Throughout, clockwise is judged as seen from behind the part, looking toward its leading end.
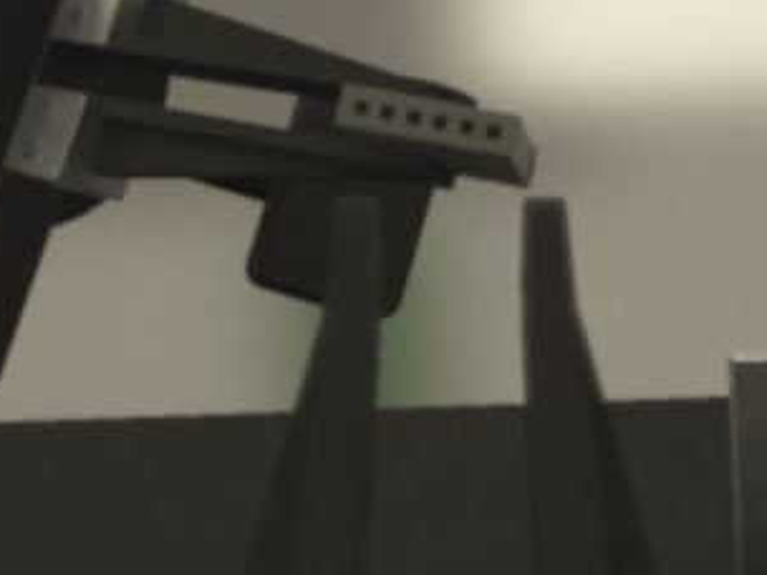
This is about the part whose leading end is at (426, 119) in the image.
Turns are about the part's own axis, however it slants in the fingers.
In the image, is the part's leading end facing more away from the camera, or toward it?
toward

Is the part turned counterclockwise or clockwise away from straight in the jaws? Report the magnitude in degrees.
clockwise, 4 degrees

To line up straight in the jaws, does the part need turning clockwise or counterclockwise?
counterclockwise
